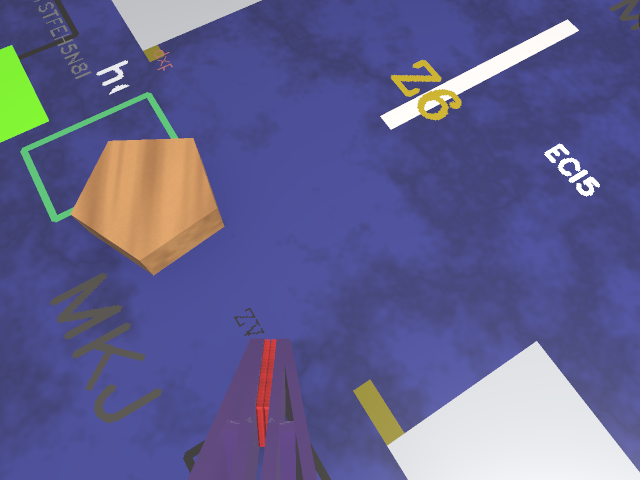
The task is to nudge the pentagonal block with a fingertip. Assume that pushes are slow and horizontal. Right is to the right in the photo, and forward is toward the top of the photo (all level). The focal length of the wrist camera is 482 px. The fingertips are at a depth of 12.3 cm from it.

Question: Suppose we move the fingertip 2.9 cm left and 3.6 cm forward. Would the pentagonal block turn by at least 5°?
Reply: No
